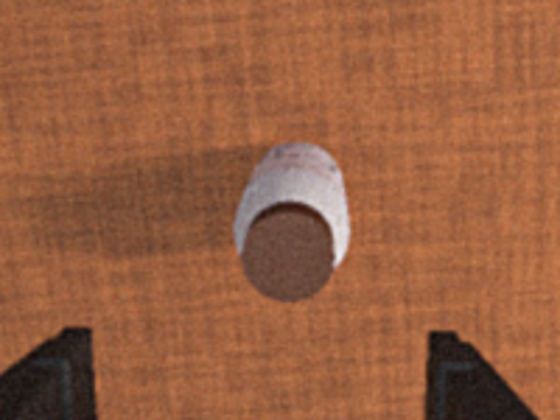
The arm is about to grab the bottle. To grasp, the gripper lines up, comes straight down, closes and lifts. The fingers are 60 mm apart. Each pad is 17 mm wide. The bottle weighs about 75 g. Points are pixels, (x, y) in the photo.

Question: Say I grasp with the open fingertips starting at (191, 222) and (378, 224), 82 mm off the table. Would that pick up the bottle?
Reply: Yes
